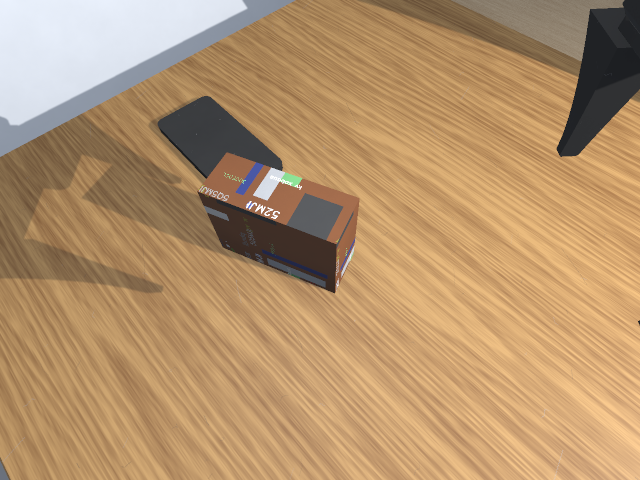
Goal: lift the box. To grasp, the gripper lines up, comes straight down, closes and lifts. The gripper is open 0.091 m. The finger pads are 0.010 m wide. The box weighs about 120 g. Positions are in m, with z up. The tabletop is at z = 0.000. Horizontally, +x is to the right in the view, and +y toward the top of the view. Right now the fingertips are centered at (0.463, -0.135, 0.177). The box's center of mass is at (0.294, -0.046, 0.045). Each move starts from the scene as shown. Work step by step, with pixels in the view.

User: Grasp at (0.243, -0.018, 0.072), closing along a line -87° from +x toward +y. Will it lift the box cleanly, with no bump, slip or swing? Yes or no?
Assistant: Open fingertips: (226, 142) and (217, 225)
Their height above the table: 0.072 m
Way in: clear.
The fingers overlap it by 0.017 m from their tips.
They meet a corner or a slope.
That's too steep for friction to hold.
Answer: No

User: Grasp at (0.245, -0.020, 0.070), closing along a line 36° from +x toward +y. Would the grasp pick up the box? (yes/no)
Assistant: Open fingertips: (175, 210) and (268, 160)
Their height above the table: 0.070 m
Way in: clear.
The fingers overlap it by 0.019 m from their tips.
They meet a corner or a slope.
That's too steep for friction to hold.
Answer: no

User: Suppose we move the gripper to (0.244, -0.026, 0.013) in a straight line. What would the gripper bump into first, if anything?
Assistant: Path of the gripper's tip: (603, 228) to (236, 226)
Height above the table: 0.177 m to 0.013 m
After 0.271 m, the body of the gripper hits the box at (245, 209).
Answer: The box

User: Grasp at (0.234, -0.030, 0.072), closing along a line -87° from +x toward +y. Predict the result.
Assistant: Open fingertips: (213, 152) and (203, 238)
Their height above the table: 0.072 m
Way in: clear.
The fingers overlap it by 0.017 m from their tips.
They meet a corner or a slope.
That's too steep for friction to hold.
Answer: It slips out as the fingers close.

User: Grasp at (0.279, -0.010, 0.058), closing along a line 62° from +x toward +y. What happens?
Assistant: Open fingertips: (238, 221) and (292, 150)
Their height above the table: 0.058 m
Way in: a finger hits the box at (231, 204).
Answer: A finger hits the box on the way in.

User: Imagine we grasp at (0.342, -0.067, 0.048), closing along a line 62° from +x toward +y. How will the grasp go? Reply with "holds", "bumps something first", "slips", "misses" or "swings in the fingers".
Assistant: Open fingertips: (313, 288) and (361, 205)
Their height above the table: 0.048 m
Way in: clear.
The fingers overlap it by 0.042 m from their tips.
Width at the pads: 0.045 m
Once gripped, the pads press on it head-on.
Weight: about 120 g
Center of mass: (283, 225), 0.053 m horizontally from the middle of where it's gripped
The pads can hold that.
Answer: holds

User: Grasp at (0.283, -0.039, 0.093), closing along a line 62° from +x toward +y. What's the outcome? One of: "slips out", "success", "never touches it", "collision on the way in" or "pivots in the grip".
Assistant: Open fingertips: (230, 228) and (291, 146)
Their height above the table: 0.093 m
Way in: clear.
Between the pads: nothing. They close 0.004 m short of it.
Answer: never touches it
